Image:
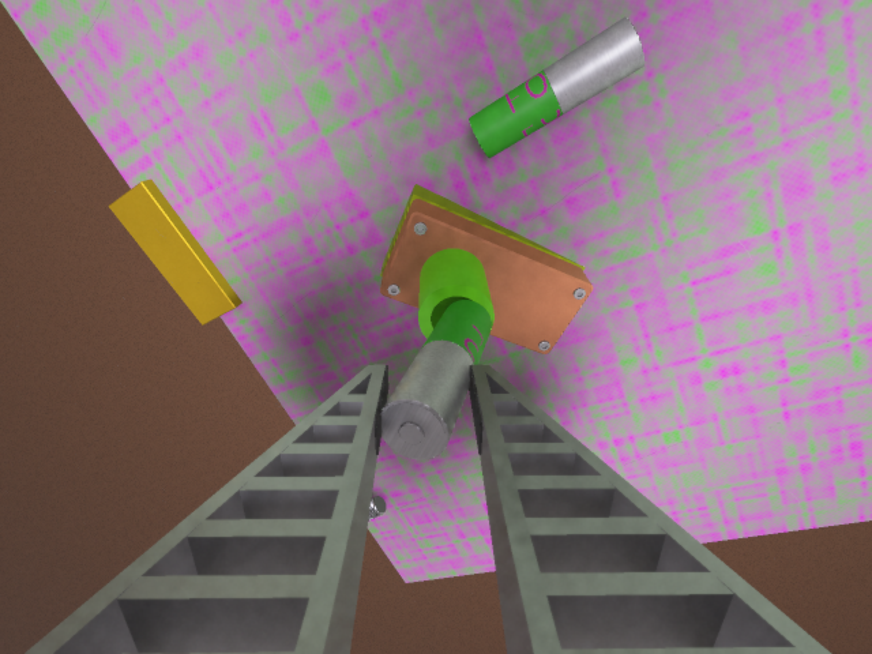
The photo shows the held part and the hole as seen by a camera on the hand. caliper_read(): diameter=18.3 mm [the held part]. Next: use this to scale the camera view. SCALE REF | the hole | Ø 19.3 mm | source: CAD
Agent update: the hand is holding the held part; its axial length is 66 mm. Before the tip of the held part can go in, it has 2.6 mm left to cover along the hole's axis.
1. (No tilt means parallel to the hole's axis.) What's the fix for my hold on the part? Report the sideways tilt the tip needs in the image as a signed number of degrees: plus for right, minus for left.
-15.2°
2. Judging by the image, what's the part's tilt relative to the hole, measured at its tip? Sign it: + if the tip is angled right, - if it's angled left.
15.2°
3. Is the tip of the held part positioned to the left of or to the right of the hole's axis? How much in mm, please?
right, 3.9 mm
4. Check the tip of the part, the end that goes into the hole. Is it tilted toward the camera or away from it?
Away from it
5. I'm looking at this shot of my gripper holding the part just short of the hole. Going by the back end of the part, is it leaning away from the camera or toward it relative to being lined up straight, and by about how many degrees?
Toward the camera, 8.6°
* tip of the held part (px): [467, 322]
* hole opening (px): [456, 318]
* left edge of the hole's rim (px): [430, 321]
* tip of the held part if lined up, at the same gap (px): [456, 322]
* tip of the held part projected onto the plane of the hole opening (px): [466, 318]
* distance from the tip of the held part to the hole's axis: 3.9 mm
